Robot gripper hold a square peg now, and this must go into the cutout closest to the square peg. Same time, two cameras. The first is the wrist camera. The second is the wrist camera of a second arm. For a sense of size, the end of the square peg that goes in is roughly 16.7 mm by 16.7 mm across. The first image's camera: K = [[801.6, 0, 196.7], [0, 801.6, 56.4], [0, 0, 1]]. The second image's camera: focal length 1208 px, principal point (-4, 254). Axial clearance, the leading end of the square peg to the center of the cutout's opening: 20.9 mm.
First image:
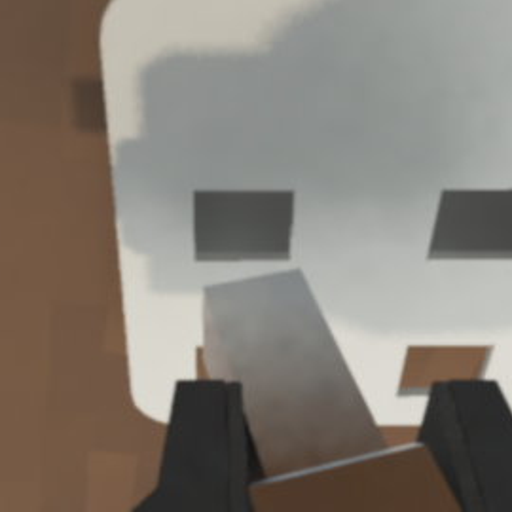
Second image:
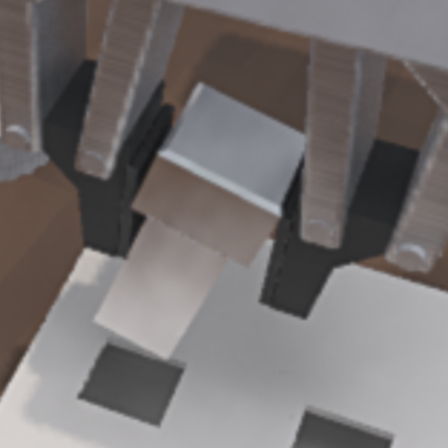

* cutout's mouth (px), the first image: (243, 227)
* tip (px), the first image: (250, 312)
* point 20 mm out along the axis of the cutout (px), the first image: (249, 313)
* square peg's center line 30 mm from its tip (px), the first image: (315, 477)
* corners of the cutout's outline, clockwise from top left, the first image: (193, 190), (296, 190), (290, 260), (194, 261)
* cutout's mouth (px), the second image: (132, 380)
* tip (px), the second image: (143, 314)
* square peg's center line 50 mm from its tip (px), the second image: (238, 146)
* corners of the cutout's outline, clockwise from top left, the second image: (107, 336), (187, 363), (159, 428), (75, 398)
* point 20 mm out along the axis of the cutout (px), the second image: (140, 322)
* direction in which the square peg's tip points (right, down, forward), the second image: [-0.25, 0.63, 0.73]
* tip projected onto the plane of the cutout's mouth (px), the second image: (135, 375)
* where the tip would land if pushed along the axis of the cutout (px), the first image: (244, 221)
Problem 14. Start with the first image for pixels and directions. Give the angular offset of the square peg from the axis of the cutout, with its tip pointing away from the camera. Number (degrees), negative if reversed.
3
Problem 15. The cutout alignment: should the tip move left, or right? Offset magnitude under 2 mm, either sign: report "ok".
ok
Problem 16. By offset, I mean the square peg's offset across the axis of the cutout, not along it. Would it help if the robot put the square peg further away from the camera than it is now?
Yes
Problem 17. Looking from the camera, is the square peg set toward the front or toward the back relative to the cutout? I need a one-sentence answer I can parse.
It is set toward the front.
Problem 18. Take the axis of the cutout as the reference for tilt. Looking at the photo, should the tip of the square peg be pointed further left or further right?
It should be pointed further right.
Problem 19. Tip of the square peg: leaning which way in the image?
Left
